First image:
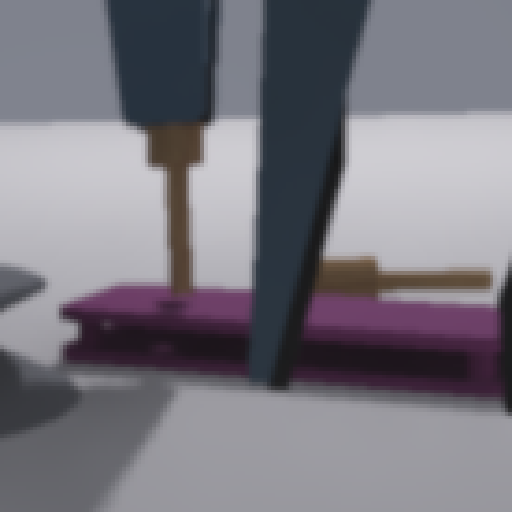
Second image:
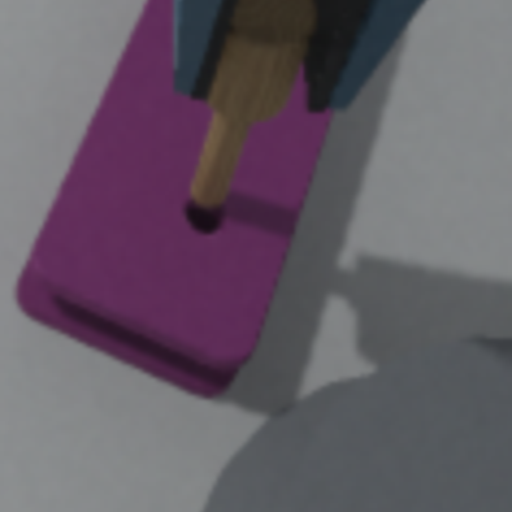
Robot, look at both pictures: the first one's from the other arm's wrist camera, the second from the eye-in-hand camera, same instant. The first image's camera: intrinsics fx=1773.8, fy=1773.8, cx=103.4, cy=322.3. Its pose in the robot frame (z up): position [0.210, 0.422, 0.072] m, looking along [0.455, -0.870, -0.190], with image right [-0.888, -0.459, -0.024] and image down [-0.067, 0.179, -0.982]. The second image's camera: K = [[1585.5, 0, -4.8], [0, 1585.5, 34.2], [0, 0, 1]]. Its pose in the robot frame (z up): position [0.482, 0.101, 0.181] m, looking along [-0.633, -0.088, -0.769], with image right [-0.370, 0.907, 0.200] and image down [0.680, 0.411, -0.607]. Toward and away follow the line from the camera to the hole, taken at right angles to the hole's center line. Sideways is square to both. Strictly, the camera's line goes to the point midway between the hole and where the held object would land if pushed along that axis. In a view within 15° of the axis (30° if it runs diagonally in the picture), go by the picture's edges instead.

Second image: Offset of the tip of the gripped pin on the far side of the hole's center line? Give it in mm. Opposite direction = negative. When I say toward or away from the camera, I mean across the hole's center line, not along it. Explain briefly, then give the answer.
The second image: tip at (208, 191), hole at (206, 214)
The first image: tip at (182, 295), hole at (168, 303)
Let g be the gap along the axis, d the offset away from the second image's camera, and s the offset to the right in the second image
s ≈ -1.2 mm
In the second image it looks 2.8 mm out along the axis: 0.6 g + 0.8 d = 2.8
In the first image it looks 1.4 mm out along the axis: 0.98 g - 0.1 d - 0.15 s = 1.4
Solving: g = 1.5 mm, d = 2.4 mm
=> 2.4

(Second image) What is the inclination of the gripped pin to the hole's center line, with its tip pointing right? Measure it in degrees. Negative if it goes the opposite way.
6

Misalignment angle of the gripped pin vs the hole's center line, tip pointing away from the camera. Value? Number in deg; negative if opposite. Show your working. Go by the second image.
If it were straight, the gripped pin would be seen about 38° from end-on
It's seen about 32° from end-on
Its top leans 38 - 32 = 6° towards the camera, so its tip points away from the camera
=> 6

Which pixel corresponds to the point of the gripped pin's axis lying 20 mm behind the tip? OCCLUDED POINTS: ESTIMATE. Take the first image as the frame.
(177, 191)

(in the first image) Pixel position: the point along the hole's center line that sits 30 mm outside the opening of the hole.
(165, 147)

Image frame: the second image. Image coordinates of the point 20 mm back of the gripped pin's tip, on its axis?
(235, 108)

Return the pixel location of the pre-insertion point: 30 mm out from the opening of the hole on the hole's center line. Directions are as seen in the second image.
(283, 82)

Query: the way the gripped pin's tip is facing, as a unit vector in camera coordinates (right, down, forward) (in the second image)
[-0.06, 0.59, 0.81]

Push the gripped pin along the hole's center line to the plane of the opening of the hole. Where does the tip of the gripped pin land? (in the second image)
(205, 197)

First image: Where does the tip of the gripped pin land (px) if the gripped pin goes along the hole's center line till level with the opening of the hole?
(182, 303)
